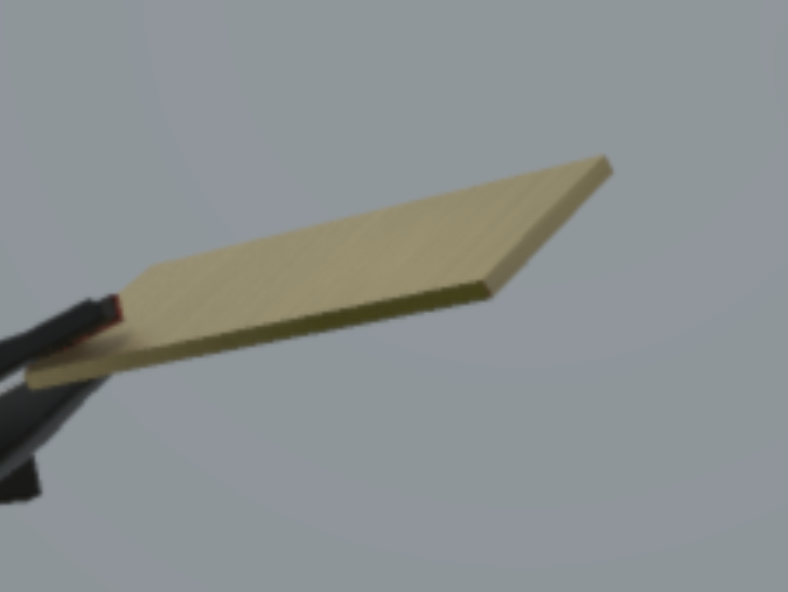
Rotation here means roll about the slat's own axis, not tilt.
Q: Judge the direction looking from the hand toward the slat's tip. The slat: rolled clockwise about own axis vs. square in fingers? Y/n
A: yes
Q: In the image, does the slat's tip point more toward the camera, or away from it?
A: toward
